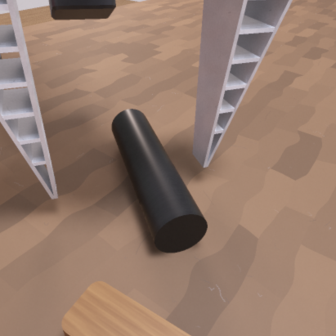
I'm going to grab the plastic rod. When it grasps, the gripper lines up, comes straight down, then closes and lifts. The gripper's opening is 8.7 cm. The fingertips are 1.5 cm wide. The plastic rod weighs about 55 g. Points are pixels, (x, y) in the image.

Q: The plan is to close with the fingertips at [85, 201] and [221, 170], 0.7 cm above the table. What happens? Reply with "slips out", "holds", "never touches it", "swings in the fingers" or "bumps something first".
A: holds
